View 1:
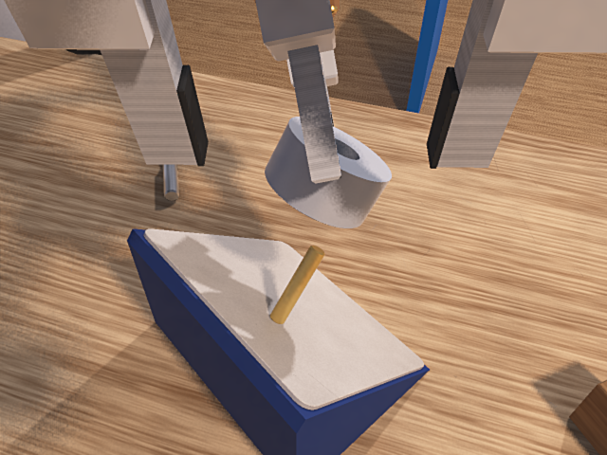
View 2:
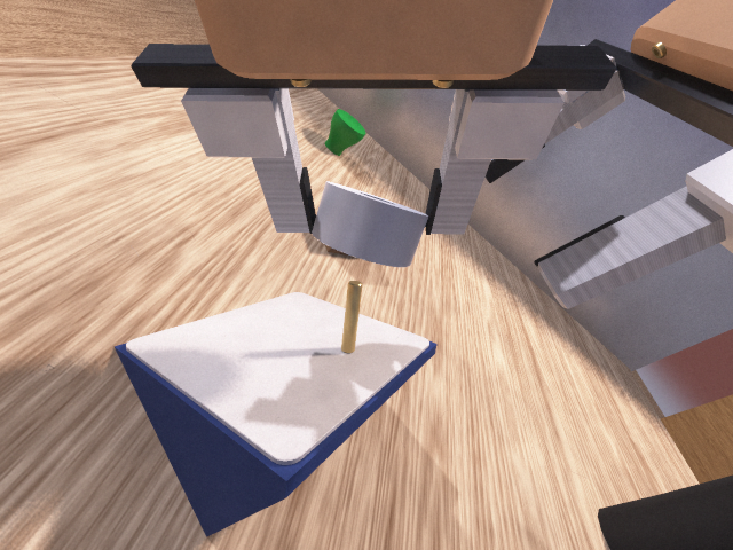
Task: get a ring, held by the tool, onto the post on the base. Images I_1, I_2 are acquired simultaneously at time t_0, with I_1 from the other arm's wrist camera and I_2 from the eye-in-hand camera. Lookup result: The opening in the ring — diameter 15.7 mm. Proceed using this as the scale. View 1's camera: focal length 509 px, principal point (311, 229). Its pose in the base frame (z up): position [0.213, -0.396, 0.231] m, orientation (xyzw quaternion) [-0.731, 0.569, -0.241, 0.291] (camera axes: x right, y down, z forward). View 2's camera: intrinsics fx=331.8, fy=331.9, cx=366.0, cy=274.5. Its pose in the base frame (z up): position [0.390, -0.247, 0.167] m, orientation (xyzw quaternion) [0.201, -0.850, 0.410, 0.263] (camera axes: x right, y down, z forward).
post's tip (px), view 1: (318, 249)
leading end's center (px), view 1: (315, 193)
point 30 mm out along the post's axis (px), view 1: (356, 184)
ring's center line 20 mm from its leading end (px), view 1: (339, 150)
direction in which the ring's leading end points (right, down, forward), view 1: [-0.46, 0.77, 0.44]
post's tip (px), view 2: (355, 282)
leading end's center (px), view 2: (361, 247)
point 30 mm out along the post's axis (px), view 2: (362, 218)
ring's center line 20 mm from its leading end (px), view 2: (376, 201)
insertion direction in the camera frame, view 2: [-0.11, 0.96, 0.27]
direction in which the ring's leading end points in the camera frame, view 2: [-0.31, 0.92, 0.26]
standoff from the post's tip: 0.0191 m
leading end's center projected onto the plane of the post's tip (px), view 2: (357, 290)
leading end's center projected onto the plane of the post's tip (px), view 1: (291, 235)
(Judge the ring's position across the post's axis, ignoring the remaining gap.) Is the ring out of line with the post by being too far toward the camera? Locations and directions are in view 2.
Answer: Yes
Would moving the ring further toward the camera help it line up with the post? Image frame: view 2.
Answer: No
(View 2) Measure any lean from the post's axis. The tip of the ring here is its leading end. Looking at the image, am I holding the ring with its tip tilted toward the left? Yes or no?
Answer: Yes
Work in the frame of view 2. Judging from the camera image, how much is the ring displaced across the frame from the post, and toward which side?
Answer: 1.1 mm toward the right
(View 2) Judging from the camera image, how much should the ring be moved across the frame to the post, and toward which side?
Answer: 1.1 mm toward the left
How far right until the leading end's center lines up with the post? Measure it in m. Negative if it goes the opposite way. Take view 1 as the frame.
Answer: 0.0120
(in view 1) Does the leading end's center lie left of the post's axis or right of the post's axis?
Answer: left
